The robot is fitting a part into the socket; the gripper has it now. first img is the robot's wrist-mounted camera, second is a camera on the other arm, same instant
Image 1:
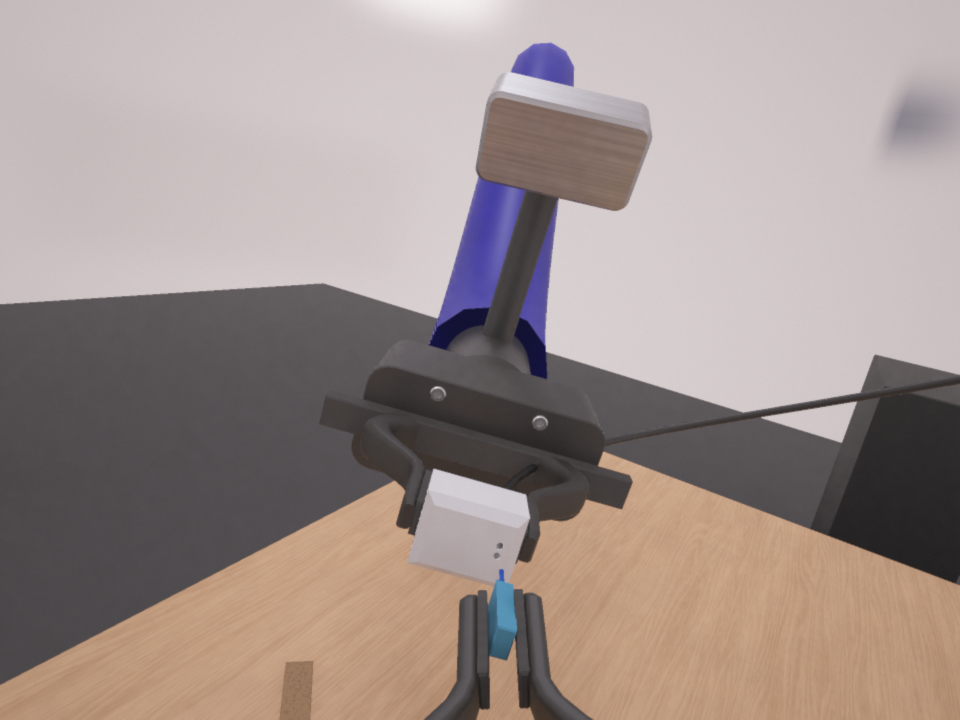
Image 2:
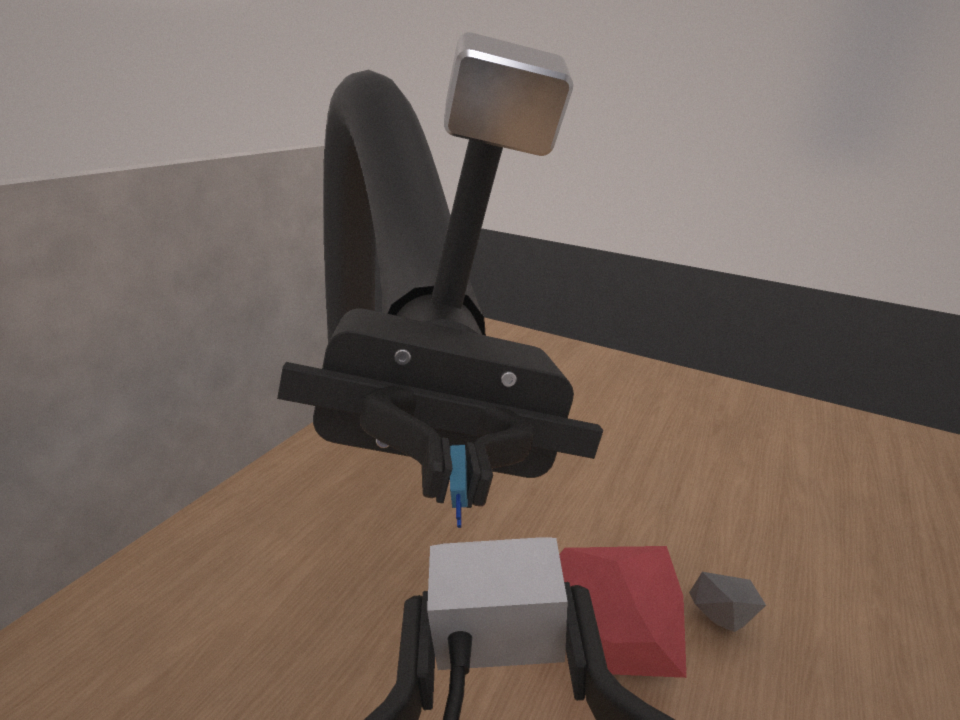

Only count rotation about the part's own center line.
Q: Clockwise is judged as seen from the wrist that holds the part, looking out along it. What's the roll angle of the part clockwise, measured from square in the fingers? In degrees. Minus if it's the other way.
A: 19
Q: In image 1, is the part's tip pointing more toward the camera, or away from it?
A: Away
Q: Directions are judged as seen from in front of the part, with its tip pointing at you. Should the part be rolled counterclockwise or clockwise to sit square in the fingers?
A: Clockwise
